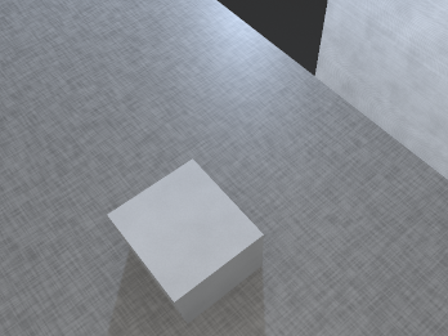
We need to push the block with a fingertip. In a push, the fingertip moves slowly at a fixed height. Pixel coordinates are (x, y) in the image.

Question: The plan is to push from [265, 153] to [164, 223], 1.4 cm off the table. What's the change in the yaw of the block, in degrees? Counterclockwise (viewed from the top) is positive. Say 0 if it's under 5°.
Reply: 38
